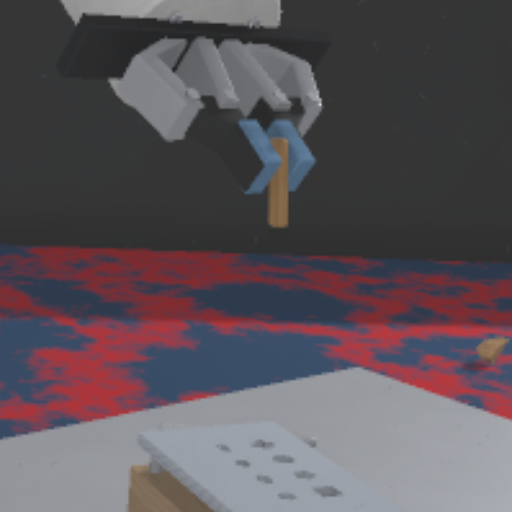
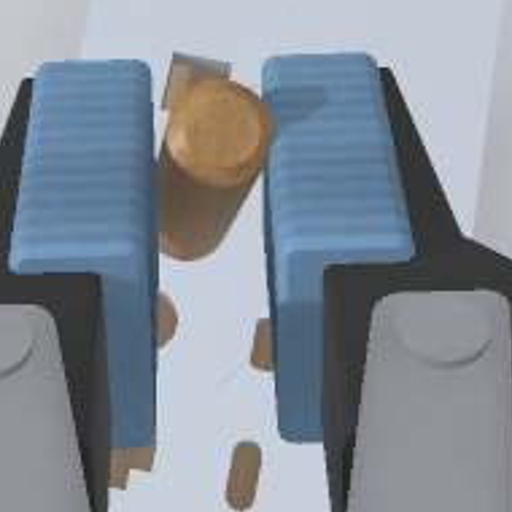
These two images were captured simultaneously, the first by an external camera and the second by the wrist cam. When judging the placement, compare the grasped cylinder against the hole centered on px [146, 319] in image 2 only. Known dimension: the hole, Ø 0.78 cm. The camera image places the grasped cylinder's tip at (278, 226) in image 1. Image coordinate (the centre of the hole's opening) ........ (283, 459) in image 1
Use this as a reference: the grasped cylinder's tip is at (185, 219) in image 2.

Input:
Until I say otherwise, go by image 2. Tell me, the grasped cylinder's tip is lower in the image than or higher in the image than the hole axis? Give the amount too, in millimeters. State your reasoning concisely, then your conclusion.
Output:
Lower end at (185, 219), hole at (146, 319)
Gap along the axis ≈ 80.0 mm
Pushed straight in, it lands at (199, 375)
Its miss has a component of 56.3 px down in the image
Scale that way ≈ 8.47 px/mm
Offset = 56.3 / 8.47 = 6.6 mm
So: Lower, 6.6 mm

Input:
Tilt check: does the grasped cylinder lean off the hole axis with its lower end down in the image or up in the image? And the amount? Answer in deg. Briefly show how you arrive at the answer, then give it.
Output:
Lower end at (185, 219)
20 mm back along its center line: (209, 160)
If it were straight, that would be at (178, 146)
The difference has a component of 14.3 px down in the image
At about 15.32 px/mm, that's 14.3 / 15.32 = 0.9 mm
Its top leans asin(0.9 / 20) = 3° that way, so its lower end points up in the image
So: Up, 3°

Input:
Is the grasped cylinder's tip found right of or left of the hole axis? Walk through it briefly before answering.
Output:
Lower end at (185, 219), hole at (146, 319)
Gap along the axis ≈ 80.0 mm
Pushed straight in, it lands at (199, 375)
Its miss has a component of 53.9 px right
Scale that way ≈ 8.18 px/mm
Offset = 53.9 / 8.18 = 6.6 mm
So: Right
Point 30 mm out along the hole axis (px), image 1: (291, 375)
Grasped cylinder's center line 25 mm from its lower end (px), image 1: (278, 149)
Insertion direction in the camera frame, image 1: [-0.10, 0.96, 0.26]
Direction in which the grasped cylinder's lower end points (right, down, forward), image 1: [0.00, 0.96, 0.29]
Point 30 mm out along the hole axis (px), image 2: (133, 268)
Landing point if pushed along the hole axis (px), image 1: (256, 456)

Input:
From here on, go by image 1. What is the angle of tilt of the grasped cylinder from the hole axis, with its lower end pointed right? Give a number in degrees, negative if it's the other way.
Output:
6
